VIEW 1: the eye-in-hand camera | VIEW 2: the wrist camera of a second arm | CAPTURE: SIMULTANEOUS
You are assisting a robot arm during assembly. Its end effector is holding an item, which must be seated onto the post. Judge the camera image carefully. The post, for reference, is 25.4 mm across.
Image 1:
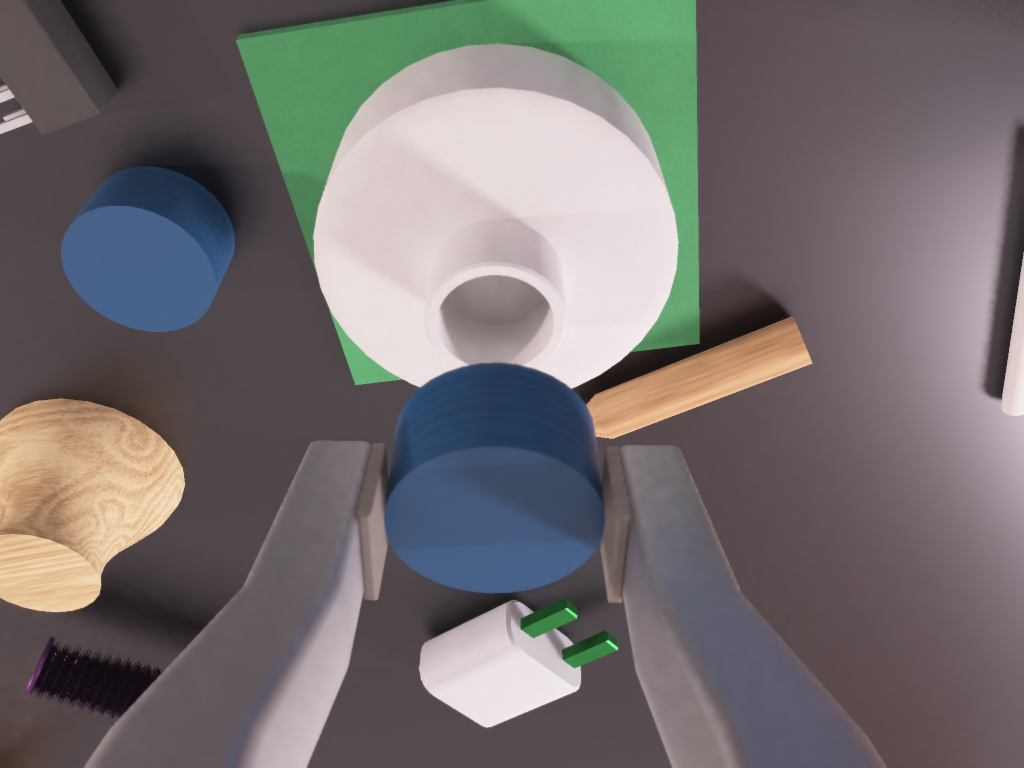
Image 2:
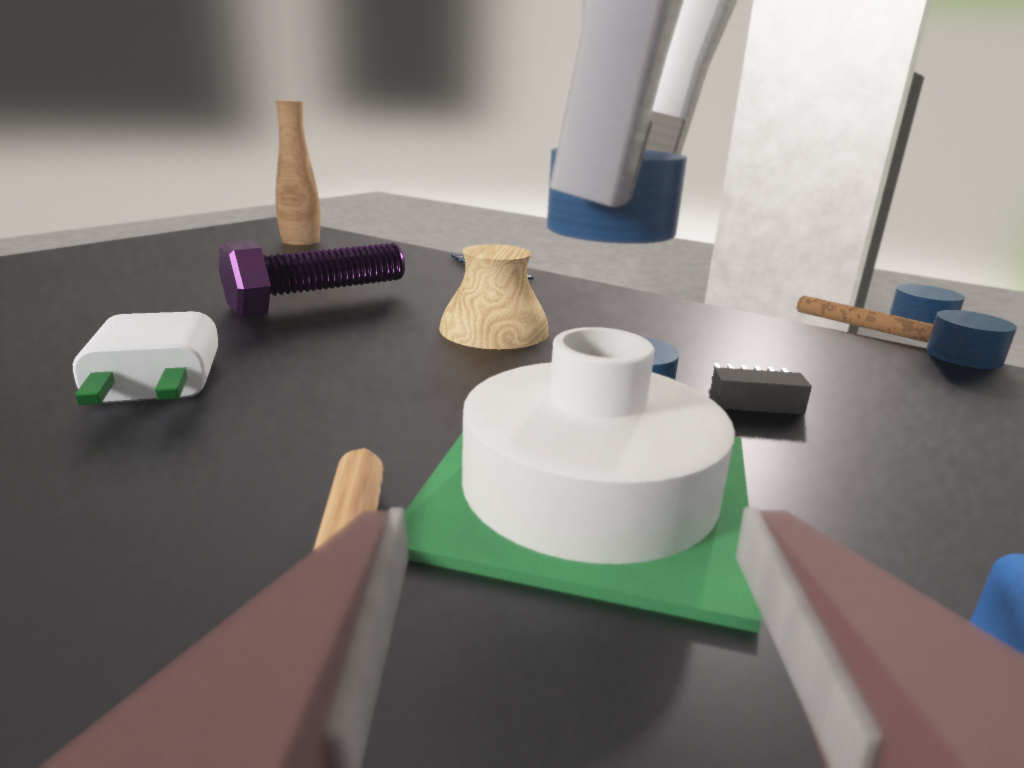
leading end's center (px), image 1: (495,438)
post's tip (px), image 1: (495,324)
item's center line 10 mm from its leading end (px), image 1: (495,486)
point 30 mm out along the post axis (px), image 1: (494,442)
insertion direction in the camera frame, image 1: [-0.01, -0.64, 0.77]
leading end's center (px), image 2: (610,230)
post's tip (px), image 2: (603,342)
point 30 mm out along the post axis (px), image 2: (616,222)
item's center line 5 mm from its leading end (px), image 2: (612,208)
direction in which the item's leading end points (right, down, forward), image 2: [-0.04, 0.91, 0.40]
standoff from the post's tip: 28.1 mm
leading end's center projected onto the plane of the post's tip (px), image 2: (599,342)
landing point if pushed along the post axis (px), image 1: (496,329)
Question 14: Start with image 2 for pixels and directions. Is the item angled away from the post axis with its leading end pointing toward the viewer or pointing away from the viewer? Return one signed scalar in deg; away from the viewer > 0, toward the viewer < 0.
0
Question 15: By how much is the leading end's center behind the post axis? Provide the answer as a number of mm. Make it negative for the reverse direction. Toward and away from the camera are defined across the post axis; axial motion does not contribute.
0.1
